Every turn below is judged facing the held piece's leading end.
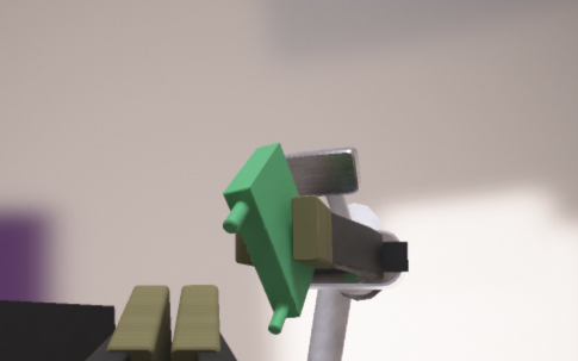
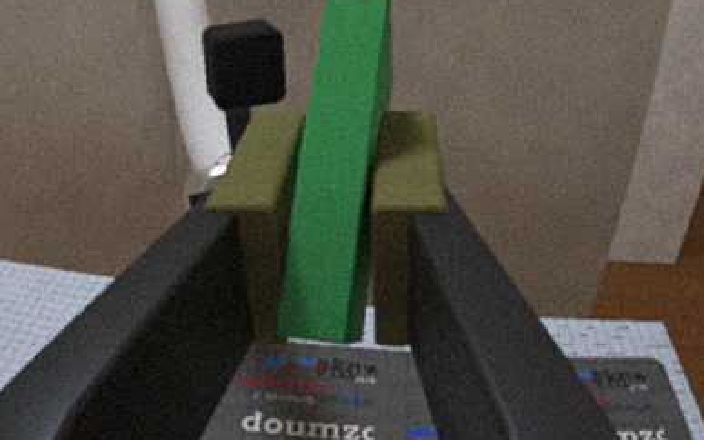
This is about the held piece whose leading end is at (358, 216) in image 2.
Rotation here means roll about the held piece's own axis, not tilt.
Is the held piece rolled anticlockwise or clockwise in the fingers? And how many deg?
6° anticlockwise
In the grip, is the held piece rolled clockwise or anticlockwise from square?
anticlockwise
